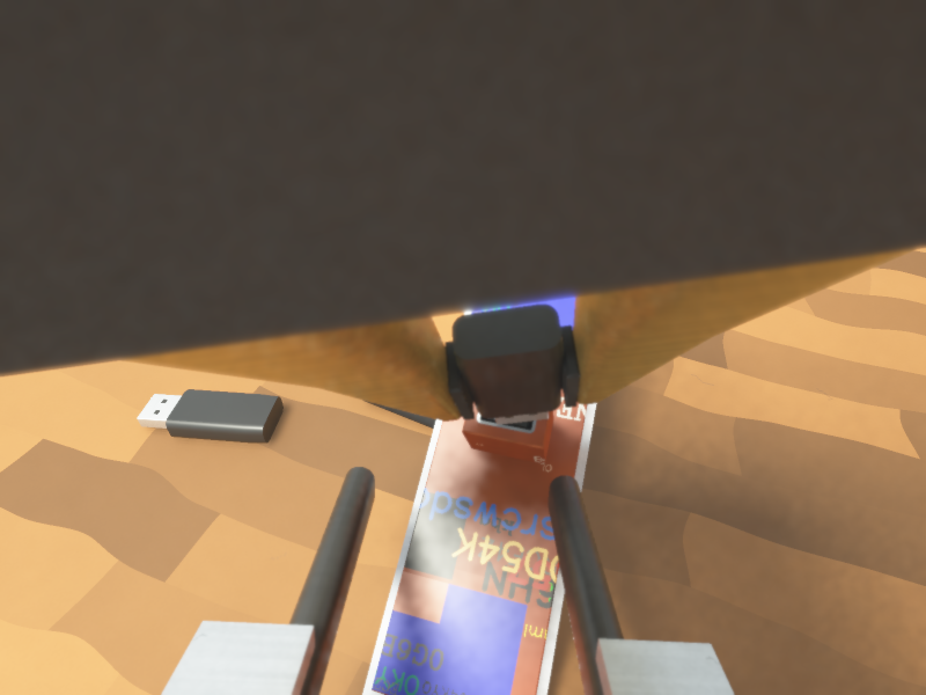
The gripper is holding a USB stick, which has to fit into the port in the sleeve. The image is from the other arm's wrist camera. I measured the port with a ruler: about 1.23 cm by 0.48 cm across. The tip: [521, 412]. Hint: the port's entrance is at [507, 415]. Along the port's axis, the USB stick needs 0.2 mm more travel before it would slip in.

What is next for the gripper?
Turn the USB stick 19° clockwise, as seen from its tail end. Shift the USB stick 3.3 mm to the left. Then slide it straight in.
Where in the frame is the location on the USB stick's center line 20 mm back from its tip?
[515, 384]
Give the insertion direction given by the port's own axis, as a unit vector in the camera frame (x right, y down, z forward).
[0.15, 0.38, 0.91]
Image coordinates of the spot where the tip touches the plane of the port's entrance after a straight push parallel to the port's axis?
[521, 413]
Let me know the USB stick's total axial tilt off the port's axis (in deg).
0
